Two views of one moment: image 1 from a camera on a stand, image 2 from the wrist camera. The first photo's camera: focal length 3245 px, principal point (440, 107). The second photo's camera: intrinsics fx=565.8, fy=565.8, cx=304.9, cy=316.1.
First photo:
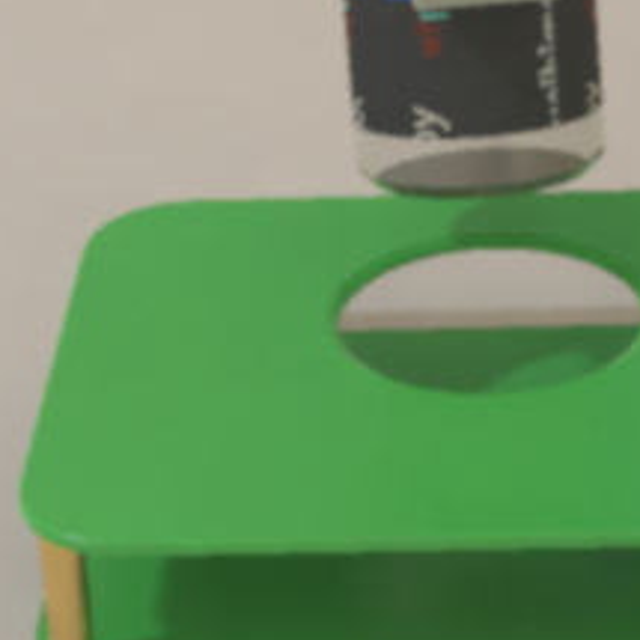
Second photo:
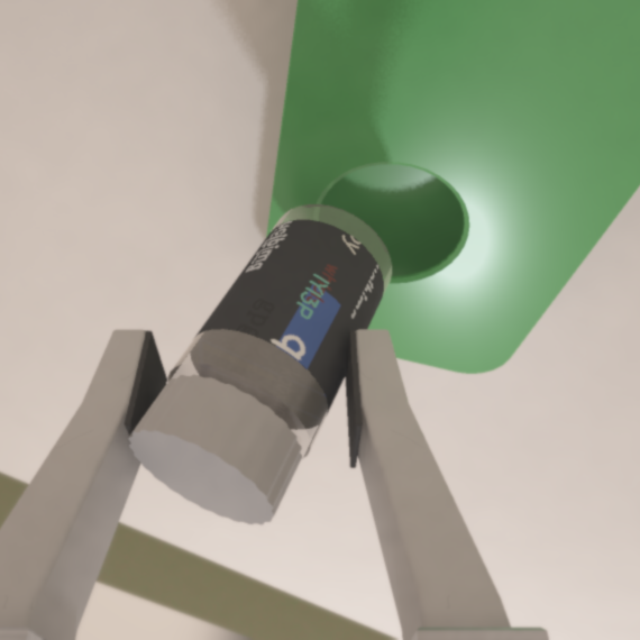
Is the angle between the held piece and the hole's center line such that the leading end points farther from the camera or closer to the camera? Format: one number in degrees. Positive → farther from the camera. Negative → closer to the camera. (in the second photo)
-1
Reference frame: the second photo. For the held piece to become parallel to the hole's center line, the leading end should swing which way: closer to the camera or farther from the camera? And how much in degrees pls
farther, 1°
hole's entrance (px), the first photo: (491, 309)
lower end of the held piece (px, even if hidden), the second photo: (334, 252)
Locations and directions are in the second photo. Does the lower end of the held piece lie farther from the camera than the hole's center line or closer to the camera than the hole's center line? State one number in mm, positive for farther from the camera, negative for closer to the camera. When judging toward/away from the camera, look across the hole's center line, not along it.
0
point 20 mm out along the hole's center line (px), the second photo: (382, 283)
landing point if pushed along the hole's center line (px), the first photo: (485, 260)
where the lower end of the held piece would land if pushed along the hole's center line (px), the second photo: (340, 220)
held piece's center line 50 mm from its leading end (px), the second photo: (237, 415)
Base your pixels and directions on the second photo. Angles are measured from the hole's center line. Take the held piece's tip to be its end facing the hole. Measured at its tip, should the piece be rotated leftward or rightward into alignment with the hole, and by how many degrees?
Leftward, 14°
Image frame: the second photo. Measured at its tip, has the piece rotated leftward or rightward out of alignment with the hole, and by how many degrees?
Rightward, 14°
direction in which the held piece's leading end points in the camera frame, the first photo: [0.07, 0.97, 0.21]
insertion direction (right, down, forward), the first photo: [0.04, 0.90, 0.43]
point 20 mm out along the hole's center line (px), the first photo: (485, 162)
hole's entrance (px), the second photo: (389, 228)
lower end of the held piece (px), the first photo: (482, 172)
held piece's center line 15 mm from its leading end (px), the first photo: (473, 53)
